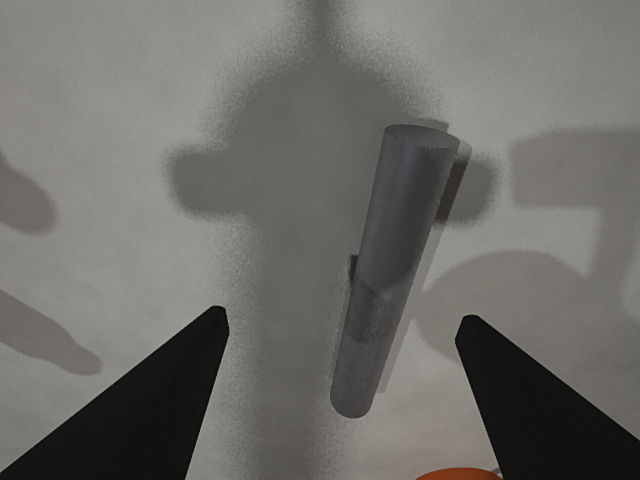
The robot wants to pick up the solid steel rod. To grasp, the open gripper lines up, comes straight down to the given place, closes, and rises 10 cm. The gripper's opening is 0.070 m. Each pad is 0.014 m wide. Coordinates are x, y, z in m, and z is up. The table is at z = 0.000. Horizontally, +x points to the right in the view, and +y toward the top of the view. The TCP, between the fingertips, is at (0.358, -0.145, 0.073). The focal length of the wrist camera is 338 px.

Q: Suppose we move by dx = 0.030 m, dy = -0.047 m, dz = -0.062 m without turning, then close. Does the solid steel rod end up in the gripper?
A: Yes

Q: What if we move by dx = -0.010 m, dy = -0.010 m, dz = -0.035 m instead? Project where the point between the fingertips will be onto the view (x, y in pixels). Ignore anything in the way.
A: (315, 275)

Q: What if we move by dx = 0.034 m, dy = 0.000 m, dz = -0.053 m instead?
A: (417, 231)
